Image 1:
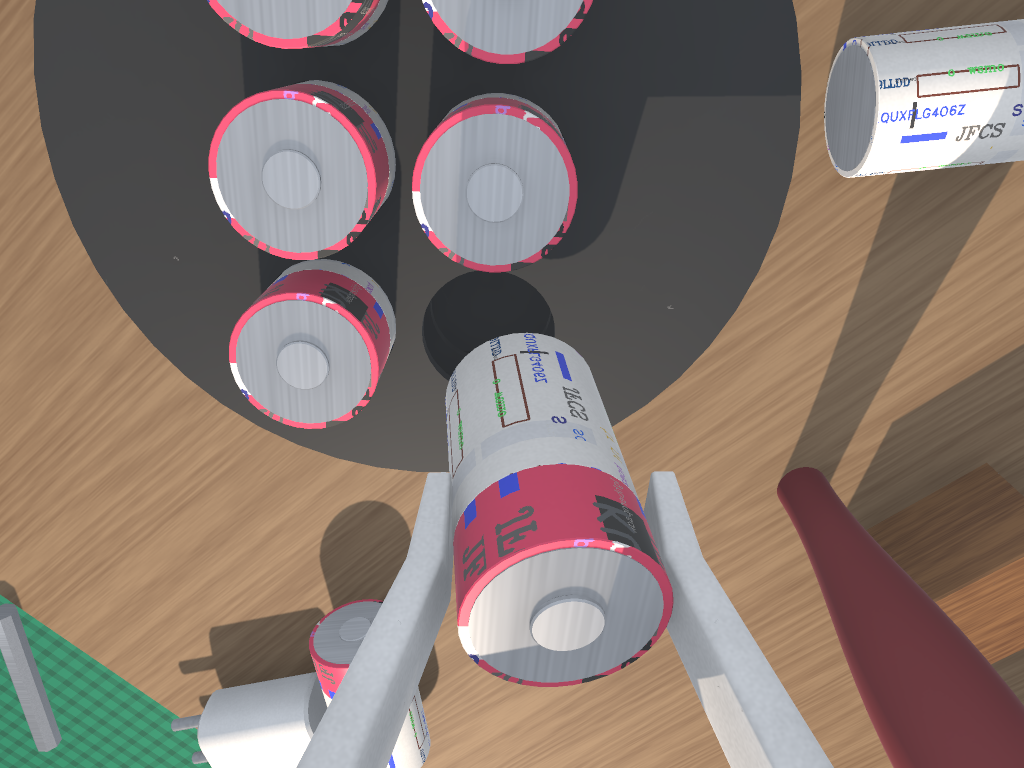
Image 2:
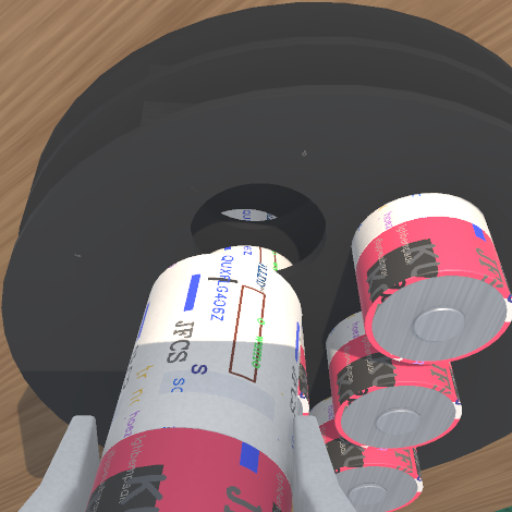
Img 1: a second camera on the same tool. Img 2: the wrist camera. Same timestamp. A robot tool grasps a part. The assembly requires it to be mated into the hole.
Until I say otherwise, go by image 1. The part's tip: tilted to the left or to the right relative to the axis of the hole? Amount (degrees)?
Left, 7°
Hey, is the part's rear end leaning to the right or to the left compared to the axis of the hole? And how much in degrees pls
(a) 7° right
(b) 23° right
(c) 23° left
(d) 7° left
a
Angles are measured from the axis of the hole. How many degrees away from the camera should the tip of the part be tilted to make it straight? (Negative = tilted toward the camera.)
7°
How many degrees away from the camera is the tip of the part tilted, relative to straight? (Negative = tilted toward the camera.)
-7°
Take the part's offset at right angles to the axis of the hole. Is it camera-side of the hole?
No.
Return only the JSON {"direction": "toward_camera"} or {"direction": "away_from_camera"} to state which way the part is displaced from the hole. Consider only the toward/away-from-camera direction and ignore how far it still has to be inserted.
{"direction": "away_from_camera"}
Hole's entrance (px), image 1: [488, 334]
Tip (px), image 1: [520, 398]
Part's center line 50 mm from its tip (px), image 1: [555, 566]
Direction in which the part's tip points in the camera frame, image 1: [-0.10, -0.53, 0.84]
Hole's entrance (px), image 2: [258, 236]
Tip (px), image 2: [224, 312]
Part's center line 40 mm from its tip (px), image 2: [197, 470]
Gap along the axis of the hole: 27.9 mm
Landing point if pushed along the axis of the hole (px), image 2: [225, 224]
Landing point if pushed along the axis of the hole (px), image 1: [520, 348]
